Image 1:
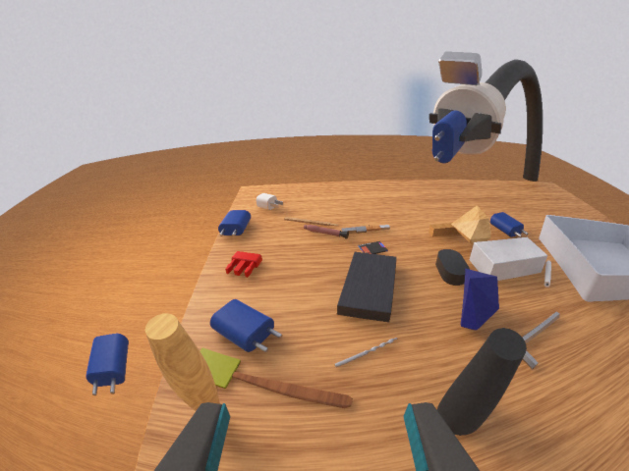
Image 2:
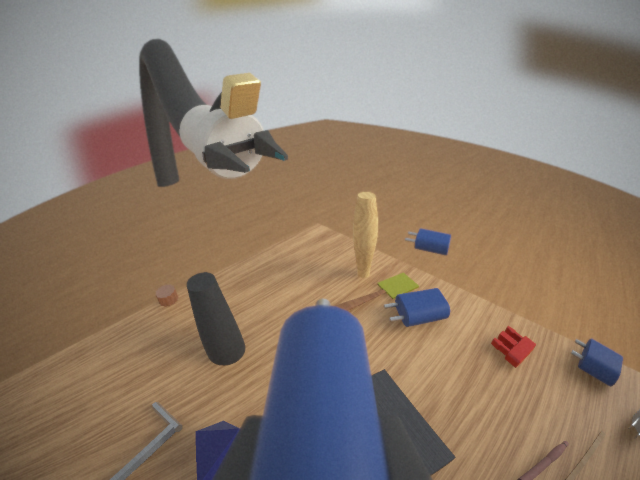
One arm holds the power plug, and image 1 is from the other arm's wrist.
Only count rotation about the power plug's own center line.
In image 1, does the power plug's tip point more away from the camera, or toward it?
toward
